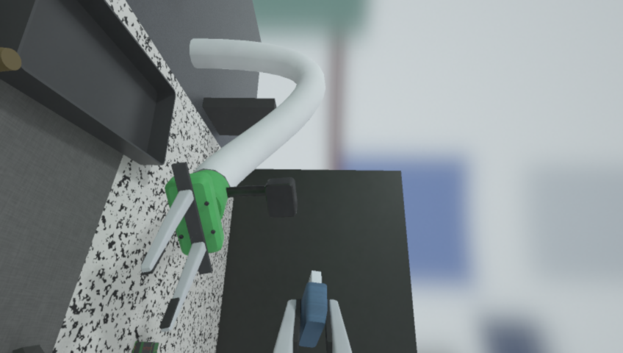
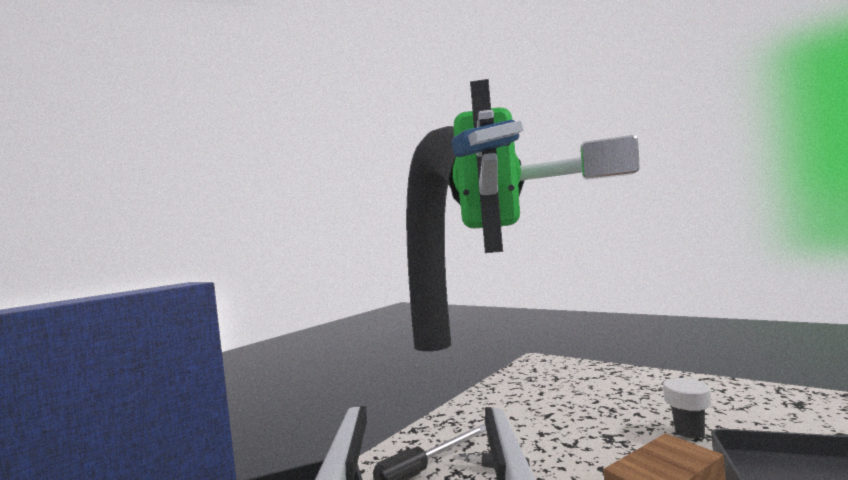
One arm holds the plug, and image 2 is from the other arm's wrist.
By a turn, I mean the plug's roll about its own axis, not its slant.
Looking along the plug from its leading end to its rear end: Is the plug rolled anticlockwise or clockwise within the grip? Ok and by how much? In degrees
anticlockwise, 10.8°
